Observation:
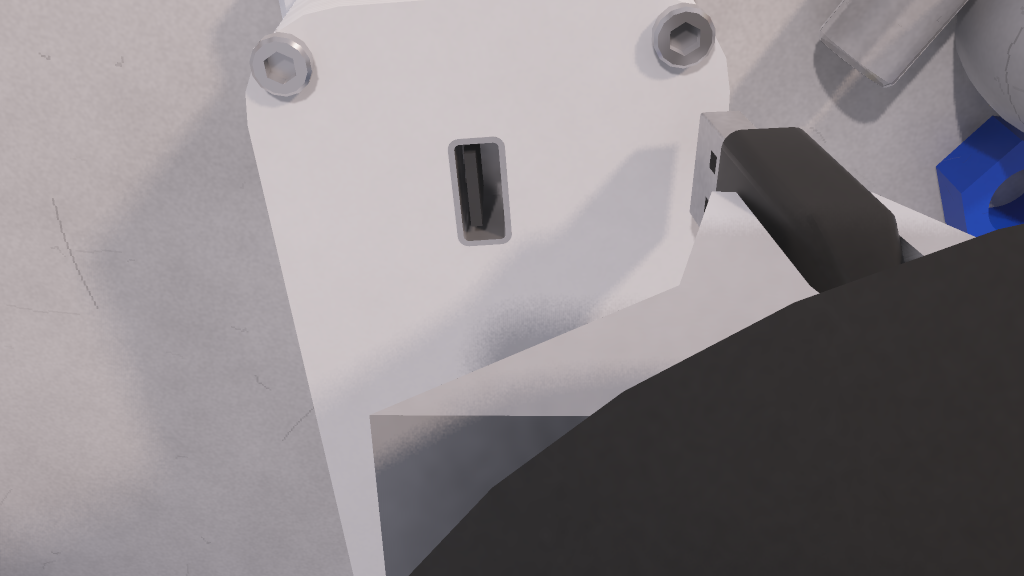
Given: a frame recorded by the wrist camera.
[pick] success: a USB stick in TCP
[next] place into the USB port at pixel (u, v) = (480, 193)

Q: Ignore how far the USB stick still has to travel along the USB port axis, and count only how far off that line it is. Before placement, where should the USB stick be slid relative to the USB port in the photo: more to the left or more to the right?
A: It should be slid more to the left.

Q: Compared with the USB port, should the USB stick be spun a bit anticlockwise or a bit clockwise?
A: anticlockwise

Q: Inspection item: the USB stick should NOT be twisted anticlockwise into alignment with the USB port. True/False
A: False

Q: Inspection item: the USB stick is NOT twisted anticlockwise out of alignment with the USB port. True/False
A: True

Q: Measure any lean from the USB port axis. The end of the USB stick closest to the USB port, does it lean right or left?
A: It leans left.
